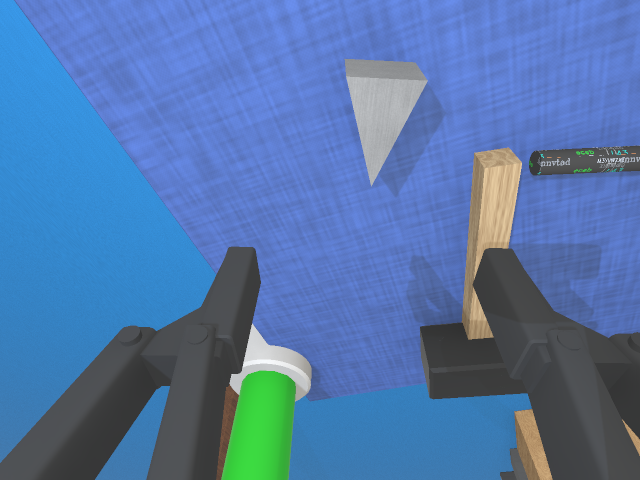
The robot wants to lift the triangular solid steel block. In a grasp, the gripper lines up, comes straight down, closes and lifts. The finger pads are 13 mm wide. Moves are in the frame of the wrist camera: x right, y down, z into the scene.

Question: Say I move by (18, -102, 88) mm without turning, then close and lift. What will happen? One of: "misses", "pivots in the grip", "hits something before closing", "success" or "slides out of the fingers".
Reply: success

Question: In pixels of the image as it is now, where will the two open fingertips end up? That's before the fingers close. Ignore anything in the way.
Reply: (319, 65) and (441, 63)

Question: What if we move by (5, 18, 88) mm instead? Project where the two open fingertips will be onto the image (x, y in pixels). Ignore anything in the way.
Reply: (294, 287) and (415, 288)

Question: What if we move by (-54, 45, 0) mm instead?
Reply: (78, 415) and (293, 420)
